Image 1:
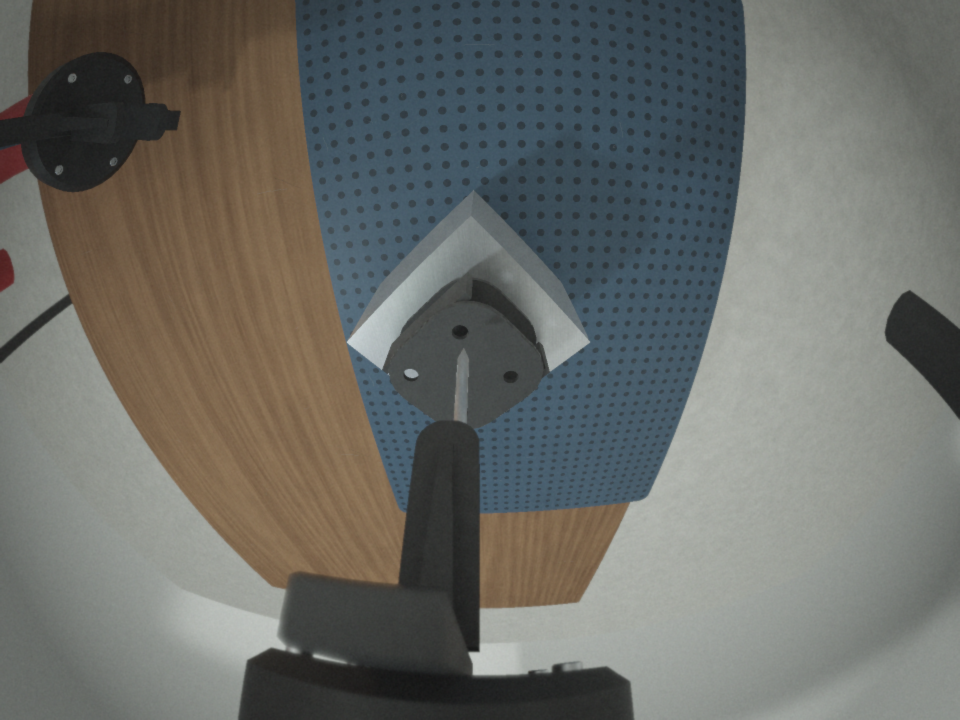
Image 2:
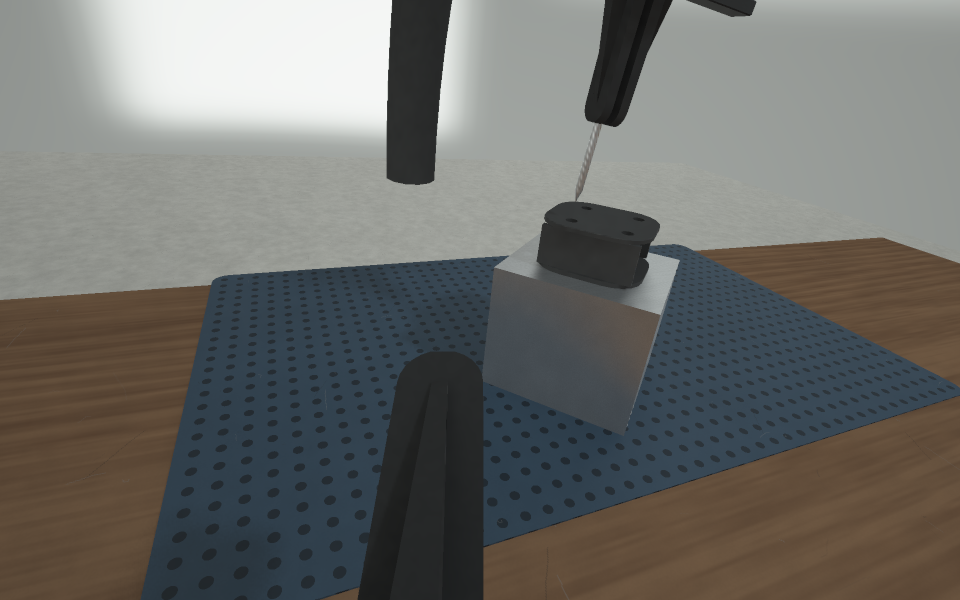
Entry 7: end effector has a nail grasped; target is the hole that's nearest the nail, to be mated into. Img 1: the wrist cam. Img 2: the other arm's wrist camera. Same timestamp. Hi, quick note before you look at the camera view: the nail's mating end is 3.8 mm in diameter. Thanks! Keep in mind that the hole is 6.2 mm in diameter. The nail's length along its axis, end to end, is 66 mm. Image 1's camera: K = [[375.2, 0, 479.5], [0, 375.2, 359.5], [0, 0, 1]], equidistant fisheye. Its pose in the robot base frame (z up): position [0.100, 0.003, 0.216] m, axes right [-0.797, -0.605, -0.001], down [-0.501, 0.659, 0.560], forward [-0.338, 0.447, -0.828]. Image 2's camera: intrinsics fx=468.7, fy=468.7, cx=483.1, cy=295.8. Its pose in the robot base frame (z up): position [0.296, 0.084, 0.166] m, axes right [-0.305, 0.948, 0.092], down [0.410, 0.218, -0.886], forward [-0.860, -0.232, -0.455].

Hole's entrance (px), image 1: (460, 332)
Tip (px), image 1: (463, 348)
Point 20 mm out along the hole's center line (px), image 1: (457, 363)
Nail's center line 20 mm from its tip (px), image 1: (461, 390)
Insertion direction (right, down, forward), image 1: [0.00, -0.56, 0.83]
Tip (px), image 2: (575, 201)
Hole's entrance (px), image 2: (571, 220)
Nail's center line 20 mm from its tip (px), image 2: (587, 160)
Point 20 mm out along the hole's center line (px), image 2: (579, 180)
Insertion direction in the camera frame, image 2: [-0.09, 0.89, 0.45]
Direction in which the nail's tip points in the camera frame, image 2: [-0.20, 0.89, 0.41]
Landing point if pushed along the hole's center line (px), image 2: (572, 219)
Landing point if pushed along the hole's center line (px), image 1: (464, 335)

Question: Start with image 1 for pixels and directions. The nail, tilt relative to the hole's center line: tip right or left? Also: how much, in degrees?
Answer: 0.7° left

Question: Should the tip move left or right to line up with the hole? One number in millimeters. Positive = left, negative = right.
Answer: 1.8

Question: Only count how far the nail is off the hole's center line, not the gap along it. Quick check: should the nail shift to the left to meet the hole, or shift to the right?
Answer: It should shift to the left.

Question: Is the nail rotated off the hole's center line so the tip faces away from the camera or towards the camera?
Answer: Towards
